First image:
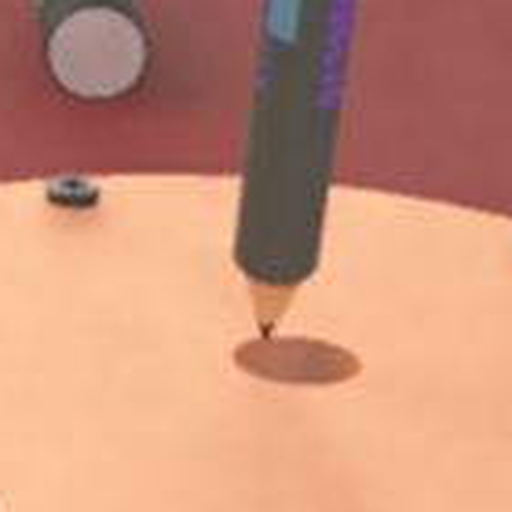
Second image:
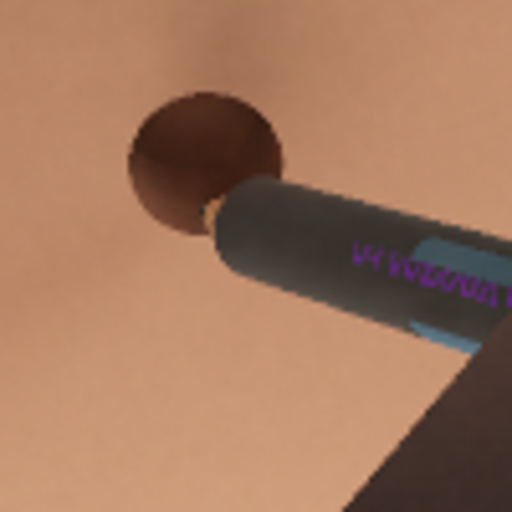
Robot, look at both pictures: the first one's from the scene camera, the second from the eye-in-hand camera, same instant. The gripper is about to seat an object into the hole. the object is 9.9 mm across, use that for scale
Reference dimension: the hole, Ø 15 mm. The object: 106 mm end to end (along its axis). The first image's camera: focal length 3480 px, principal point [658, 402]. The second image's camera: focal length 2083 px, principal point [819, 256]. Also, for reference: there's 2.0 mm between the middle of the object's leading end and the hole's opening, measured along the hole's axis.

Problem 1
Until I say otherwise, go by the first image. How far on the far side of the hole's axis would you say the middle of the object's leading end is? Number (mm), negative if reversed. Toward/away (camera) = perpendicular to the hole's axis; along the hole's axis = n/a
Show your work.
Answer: The first image: leading end at [265, 336], hole at [296, 360]
The second image: leading end at [203, 210], hole at [206, 165]
Let g be the gap along the axis, d the offset away from the first image's camera, and s the offset to the right in the first image
s ≈ -3.9 mm
In the first image it looks 2.4 mm out along the axis: 0.92 g + 0.38 d = 2.4
In the second image it looks -1.5 mm across the axis (right is positive): -1.0 d - 0.03 s = -1.5
Solving: g = 1.9 mm, d = 1.6 mm
So: 1.6
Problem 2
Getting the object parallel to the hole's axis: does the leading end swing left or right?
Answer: Right
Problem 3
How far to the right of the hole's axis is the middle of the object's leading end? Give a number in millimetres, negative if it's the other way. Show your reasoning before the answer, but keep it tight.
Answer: Leading end at [265, 336], hole at [296, 360]
Gap along the axis ≈ 2.0 mm
Pushed straight in, it lands at [264, 352]
Its miss has a component of 33.5 px left
Scale that way ≈ 8.67 px/mm
Offset = 33.5 / 8.67 = 3.9 mm
So: -3.9
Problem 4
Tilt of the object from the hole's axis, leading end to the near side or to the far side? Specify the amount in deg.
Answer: 22° to the far side
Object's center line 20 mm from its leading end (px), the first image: [282, 209]
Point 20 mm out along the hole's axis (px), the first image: [312, 198]
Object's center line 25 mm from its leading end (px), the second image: [323, 246]
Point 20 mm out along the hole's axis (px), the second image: [224, 224]
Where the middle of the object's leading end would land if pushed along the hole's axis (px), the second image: [202, 205]
